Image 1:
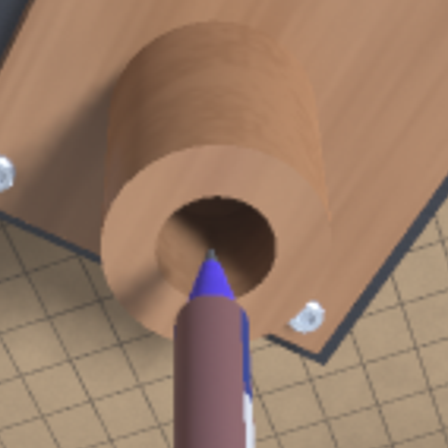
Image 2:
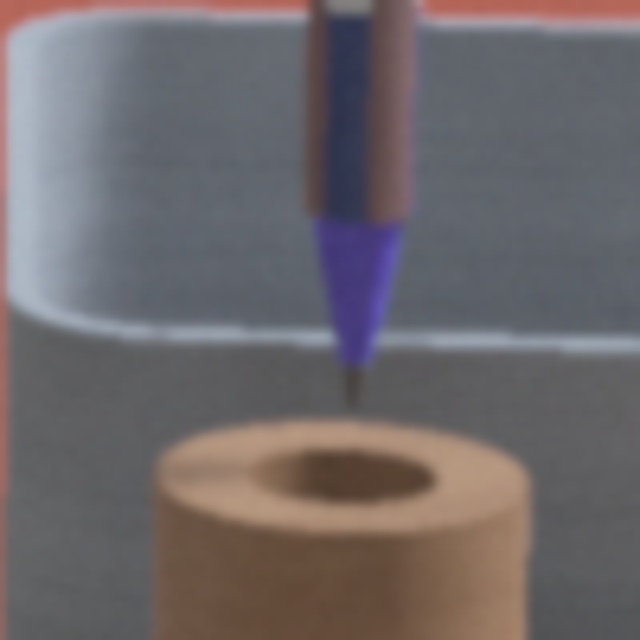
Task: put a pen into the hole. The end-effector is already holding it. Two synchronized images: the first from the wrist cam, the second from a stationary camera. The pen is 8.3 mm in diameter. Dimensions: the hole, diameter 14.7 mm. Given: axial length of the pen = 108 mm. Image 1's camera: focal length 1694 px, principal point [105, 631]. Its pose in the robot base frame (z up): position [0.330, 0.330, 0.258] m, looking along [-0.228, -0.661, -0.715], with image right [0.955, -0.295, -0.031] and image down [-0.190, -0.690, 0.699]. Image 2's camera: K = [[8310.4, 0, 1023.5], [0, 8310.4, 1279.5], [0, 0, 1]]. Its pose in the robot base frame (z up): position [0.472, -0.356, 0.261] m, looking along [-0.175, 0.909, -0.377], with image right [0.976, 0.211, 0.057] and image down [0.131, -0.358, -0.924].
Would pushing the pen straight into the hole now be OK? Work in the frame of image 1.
No. Shift the pen 2.6 mm away from the camera. Then slide it straight in.
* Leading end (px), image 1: [210, 252]
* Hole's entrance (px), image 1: [215, 250]
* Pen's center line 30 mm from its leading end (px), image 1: [212, 405]
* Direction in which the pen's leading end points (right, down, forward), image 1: [0.03, -0.70, 0.71]
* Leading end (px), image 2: [353, 408]
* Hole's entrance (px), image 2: [342, 476]
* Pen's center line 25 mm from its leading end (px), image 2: [361, 82]
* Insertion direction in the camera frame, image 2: [-0.06, 0.92, 0.38]
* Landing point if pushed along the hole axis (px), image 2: [351, 466]
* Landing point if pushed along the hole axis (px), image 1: [209, 231]
